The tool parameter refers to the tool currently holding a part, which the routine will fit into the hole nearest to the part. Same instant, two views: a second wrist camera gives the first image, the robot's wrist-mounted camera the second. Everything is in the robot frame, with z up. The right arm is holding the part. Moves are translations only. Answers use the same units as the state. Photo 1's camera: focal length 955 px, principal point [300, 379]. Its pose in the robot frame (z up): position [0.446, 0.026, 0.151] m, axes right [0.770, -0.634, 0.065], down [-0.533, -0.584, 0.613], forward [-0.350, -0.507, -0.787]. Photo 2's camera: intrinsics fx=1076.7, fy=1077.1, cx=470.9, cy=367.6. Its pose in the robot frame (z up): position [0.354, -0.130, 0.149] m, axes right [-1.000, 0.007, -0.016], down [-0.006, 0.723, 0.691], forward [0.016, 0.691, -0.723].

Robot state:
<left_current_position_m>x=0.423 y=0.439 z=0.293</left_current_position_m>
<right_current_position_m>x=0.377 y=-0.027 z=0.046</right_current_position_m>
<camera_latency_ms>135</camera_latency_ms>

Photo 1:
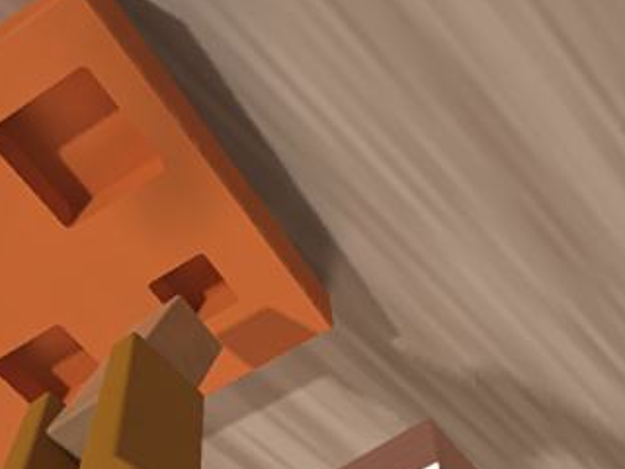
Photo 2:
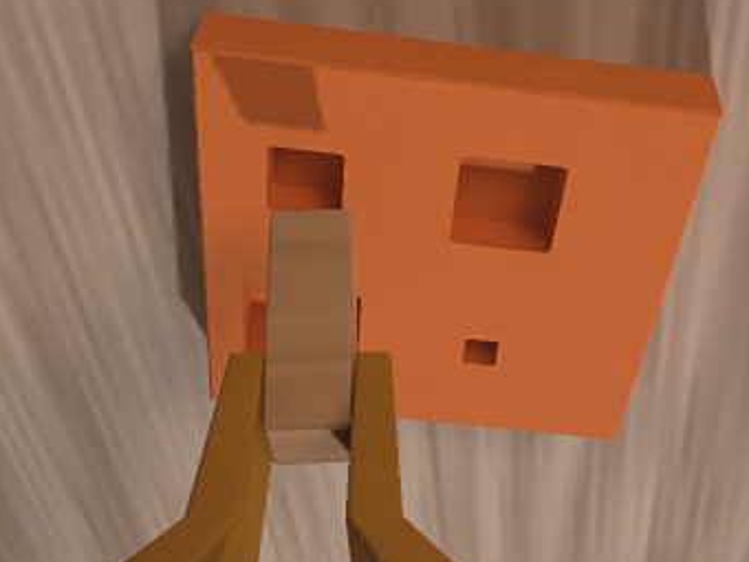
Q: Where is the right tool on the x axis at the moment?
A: 0.377 m
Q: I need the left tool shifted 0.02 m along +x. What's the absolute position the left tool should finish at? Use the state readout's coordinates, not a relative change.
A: x=0.443 y=0.439 z=0.293
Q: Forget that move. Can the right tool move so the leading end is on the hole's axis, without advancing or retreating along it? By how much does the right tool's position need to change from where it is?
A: x=0.003 y=-0.001 z=0.000
